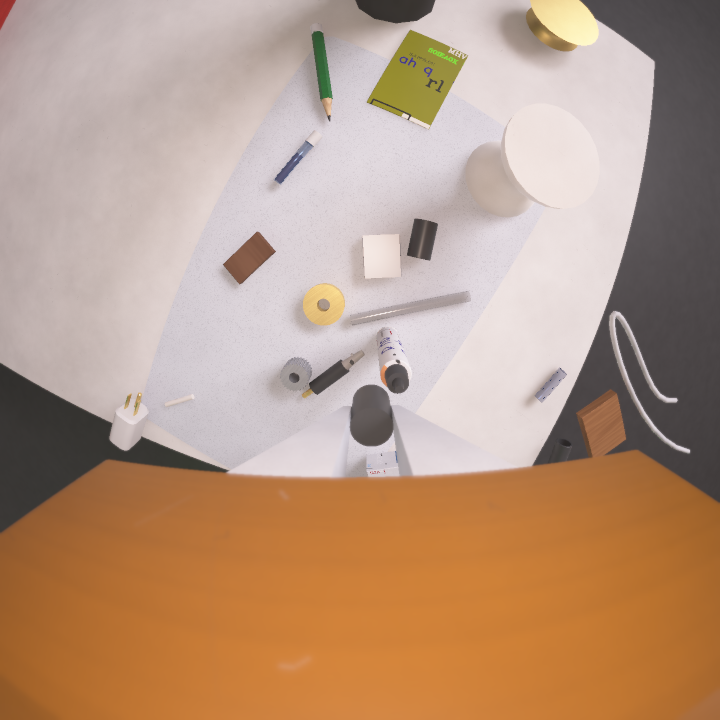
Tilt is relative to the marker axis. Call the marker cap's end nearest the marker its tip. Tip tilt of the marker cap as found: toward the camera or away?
As found, the tip is tilted 2° away from the camera.
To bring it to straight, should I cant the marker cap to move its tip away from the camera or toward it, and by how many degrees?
Tip toward the camera, 2°
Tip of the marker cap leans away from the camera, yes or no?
Yes
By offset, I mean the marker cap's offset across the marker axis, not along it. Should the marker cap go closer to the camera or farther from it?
Closer
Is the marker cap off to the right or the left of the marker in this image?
The left
